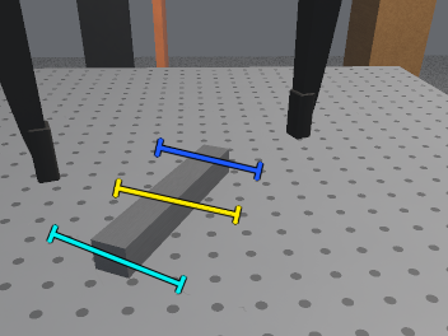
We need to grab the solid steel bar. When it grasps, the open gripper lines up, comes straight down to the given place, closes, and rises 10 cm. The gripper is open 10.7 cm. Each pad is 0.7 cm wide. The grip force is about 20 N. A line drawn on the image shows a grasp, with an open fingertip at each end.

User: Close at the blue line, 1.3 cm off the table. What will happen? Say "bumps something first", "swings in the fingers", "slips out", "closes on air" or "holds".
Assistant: swings in the fingers
